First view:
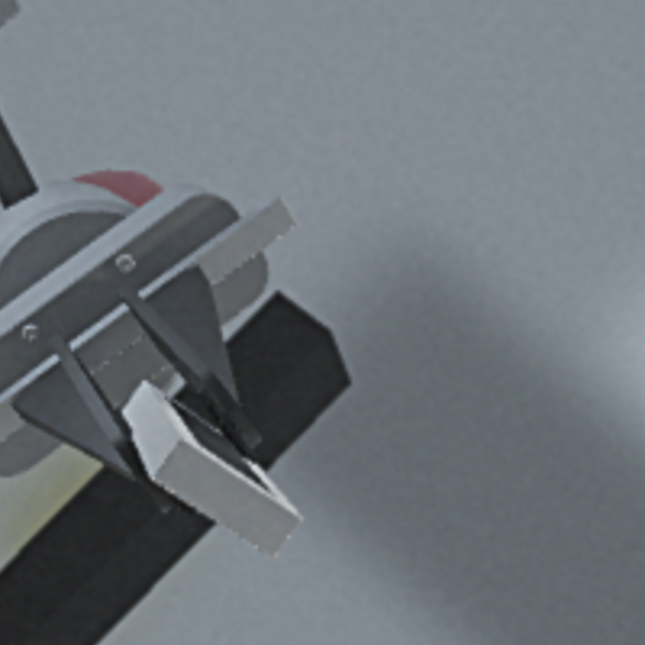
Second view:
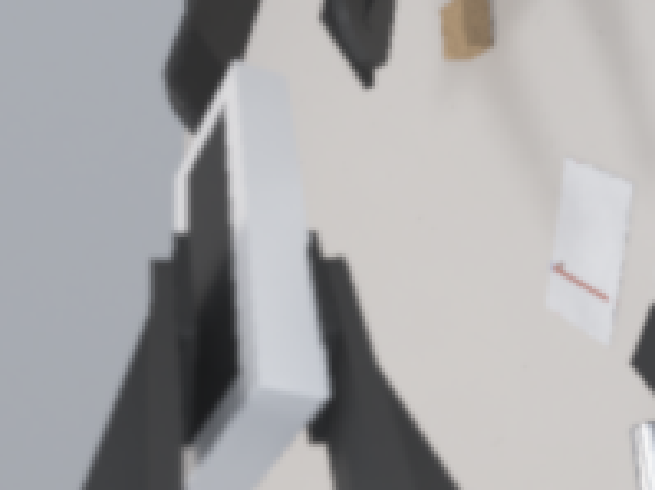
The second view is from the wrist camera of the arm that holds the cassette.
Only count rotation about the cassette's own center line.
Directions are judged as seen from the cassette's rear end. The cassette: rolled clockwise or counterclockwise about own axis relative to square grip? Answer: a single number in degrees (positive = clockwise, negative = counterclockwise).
19

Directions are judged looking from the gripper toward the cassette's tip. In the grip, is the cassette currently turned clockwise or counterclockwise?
Clockwise

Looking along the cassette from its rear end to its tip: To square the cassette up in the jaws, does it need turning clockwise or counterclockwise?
Counterclockwise

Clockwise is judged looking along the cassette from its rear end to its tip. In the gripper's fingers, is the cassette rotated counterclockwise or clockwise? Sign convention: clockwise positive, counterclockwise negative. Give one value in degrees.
19
